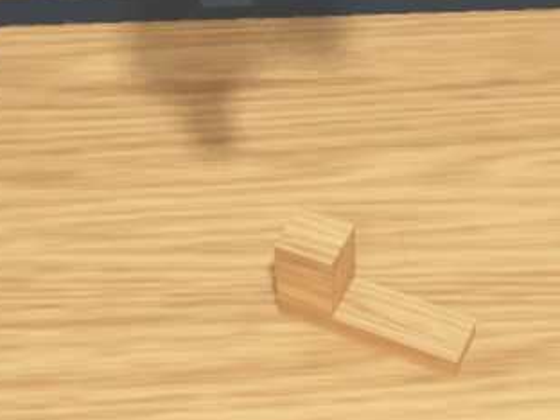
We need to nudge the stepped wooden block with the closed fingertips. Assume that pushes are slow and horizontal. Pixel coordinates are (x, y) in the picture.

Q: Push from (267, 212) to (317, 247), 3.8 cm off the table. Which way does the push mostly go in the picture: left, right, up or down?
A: right

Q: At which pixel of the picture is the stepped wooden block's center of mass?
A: (347, 290)

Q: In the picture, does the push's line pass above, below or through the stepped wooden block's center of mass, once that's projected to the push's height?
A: Through it

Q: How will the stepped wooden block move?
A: It slides along with almost no turn.
